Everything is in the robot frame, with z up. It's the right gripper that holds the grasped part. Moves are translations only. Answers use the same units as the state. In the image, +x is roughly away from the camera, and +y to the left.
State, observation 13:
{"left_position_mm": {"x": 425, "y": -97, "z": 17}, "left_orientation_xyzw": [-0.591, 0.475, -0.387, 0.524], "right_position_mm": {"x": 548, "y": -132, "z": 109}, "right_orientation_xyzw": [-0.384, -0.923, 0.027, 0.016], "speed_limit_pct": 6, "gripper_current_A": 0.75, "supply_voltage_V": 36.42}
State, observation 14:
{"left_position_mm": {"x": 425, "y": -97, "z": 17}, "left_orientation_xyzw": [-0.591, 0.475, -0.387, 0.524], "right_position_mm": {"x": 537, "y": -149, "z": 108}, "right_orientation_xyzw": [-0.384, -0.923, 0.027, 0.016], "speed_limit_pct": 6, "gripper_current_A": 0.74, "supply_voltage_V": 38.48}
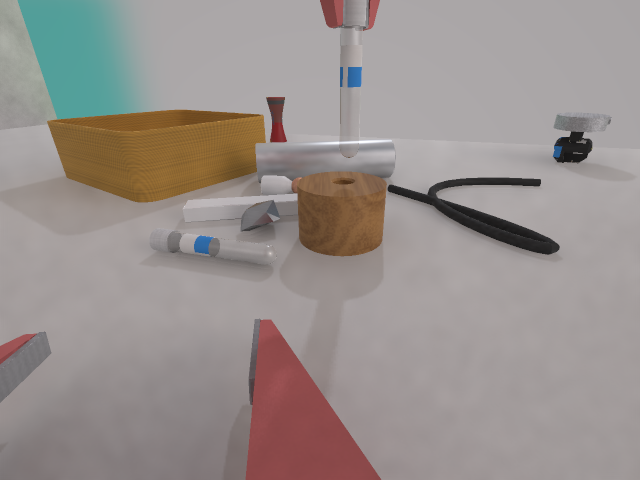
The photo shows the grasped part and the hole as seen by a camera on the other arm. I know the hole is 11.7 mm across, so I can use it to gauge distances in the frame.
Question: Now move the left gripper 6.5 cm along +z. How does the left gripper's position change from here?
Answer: {"x": 0, "y": 0, "z": 65}
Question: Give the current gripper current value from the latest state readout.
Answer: 0.74 A
